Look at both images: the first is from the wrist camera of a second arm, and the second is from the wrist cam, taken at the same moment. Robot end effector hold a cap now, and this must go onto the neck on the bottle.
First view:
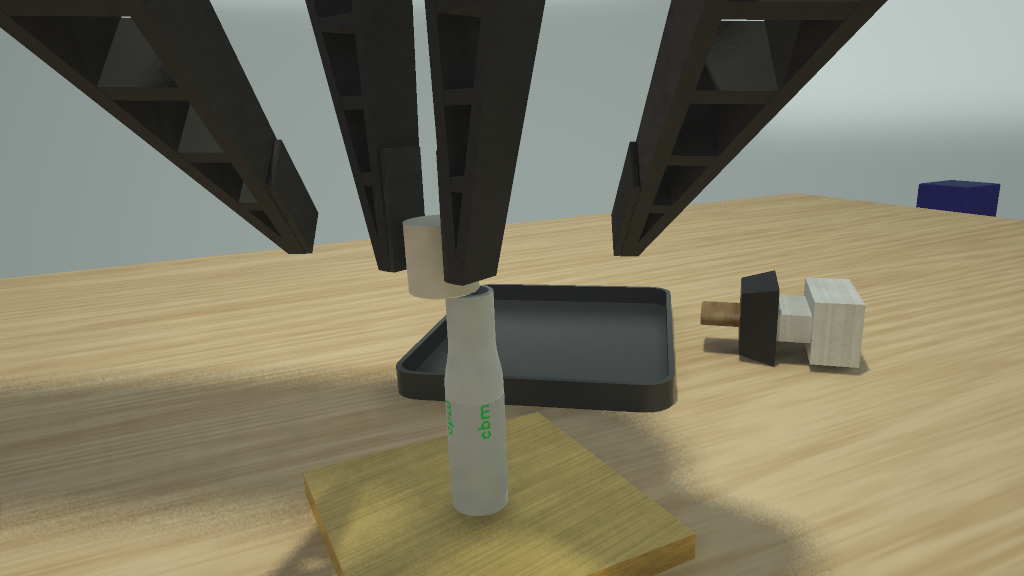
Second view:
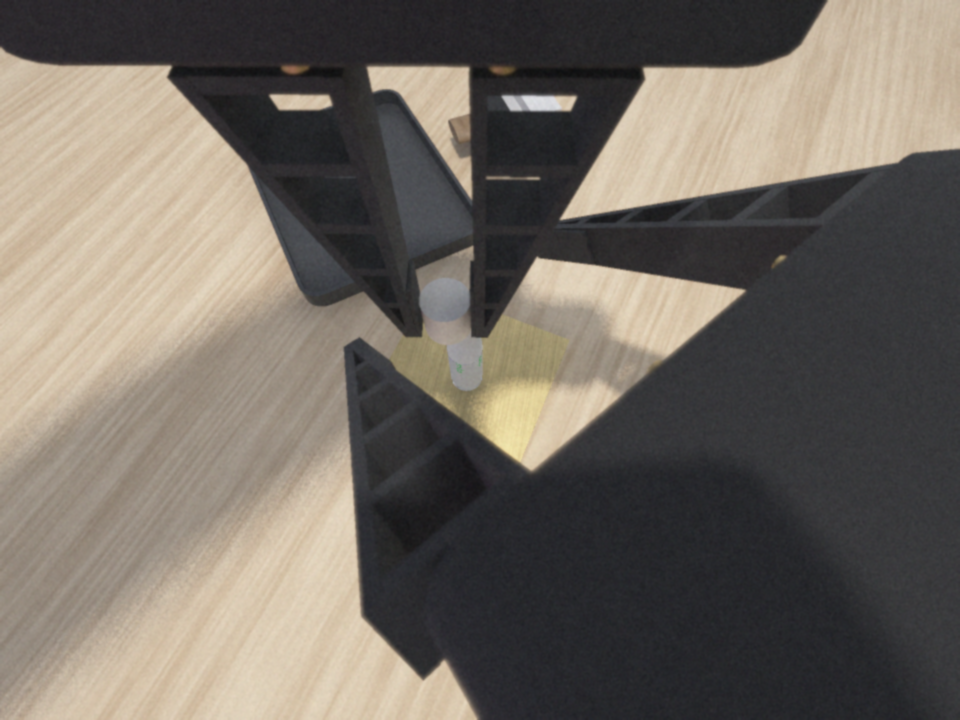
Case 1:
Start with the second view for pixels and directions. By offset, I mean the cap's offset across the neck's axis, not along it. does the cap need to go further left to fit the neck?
no

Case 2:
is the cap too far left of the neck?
yes

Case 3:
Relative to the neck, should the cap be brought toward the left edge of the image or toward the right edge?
It should be brought toward the right edge.

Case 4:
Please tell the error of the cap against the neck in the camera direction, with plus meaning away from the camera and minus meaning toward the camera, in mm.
-3 mm

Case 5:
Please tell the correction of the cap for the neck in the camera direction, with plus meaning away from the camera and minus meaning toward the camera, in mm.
+3 mm

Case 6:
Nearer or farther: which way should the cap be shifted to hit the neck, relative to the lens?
Farther
